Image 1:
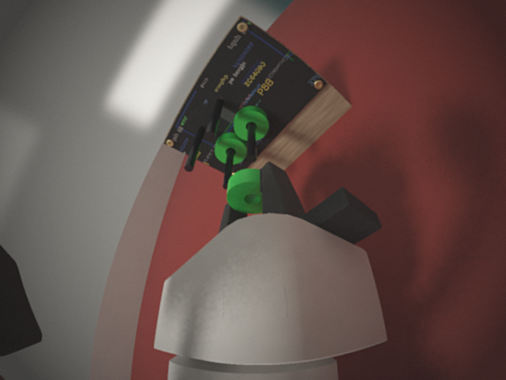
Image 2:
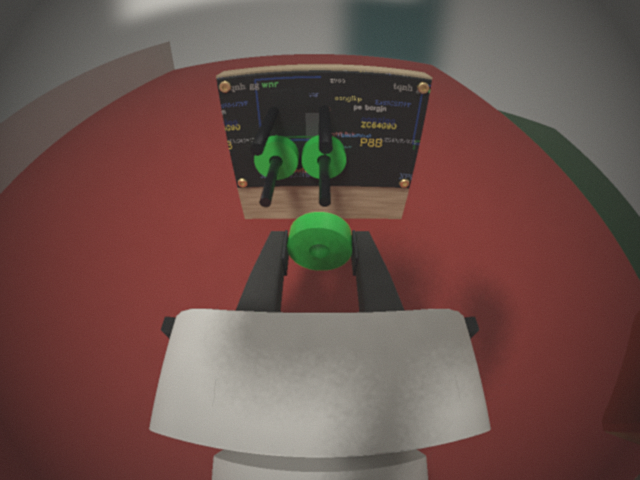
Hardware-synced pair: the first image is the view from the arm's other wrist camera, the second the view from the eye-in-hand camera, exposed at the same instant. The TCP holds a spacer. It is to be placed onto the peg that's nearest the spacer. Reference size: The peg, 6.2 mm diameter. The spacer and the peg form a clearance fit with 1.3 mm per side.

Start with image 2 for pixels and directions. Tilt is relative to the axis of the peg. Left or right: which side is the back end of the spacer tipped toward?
Left
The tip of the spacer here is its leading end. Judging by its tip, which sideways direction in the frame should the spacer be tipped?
Left
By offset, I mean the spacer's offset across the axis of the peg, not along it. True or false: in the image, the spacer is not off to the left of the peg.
False
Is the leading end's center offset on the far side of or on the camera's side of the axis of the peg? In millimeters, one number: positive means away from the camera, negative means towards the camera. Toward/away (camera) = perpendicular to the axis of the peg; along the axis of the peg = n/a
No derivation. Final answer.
+1.6
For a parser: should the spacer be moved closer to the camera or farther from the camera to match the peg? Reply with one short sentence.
It should be moved closer to the camera.
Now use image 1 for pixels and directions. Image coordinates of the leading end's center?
[252, 185]
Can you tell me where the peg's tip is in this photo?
[251, 158]
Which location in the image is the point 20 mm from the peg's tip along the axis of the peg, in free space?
[252, 181]
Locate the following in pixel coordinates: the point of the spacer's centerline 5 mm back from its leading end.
[252, 192]
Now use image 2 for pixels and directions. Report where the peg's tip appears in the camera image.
[324, 202]
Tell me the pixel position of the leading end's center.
[320, 234]
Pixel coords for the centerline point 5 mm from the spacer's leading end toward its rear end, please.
[320, 243]
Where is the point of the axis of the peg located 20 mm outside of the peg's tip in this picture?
[325, 230]
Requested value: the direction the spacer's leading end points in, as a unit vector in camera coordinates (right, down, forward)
[0.06, -0.73, 0.68]
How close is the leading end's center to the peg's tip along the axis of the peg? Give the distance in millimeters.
20.8 mm
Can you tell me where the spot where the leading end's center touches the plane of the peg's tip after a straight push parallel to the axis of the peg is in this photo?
[320, 204]
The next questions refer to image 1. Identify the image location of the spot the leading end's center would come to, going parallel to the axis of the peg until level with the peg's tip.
[252, 162]
